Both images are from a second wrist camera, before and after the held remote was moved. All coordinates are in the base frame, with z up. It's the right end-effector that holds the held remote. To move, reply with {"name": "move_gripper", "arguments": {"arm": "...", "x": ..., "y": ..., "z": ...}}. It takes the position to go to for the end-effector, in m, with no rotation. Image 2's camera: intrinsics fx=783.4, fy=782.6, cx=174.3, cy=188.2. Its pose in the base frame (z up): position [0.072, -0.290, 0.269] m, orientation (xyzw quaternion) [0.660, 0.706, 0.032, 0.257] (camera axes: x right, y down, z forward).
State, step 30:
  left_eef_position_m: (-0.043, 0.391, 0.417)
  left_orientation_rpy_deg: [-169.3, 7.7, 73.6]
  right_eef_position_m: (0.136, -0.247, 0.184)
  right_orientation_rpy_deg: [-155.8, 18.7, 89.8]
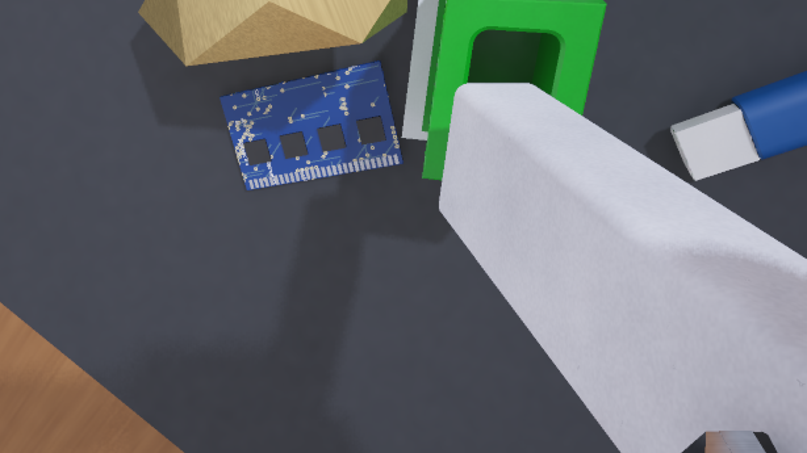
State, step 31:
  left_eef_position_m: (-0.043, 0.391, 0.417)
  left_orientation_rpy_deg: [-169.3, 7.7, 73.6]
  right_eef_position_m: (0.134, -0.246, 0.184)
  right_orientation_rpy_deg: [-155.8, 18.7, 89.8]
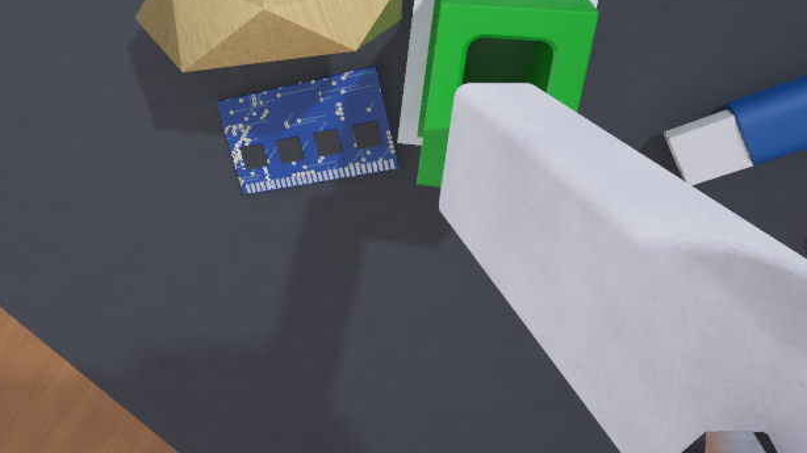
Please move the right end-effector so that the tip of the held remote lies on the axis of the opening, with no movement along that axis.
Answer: {"name": "move_gripper", "arguments": {"arm": "right", "x": 0.131, "y": -0.242, "z": 0.184}}
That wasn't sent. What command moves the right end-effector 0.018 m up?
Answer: {"name": "move_gripper", "arguments": {"arm": "right", "x": 0.134, "y": -0.246, "z": 0.202}}
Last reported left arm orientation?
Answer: [-169.3, 7.7, 73.6]
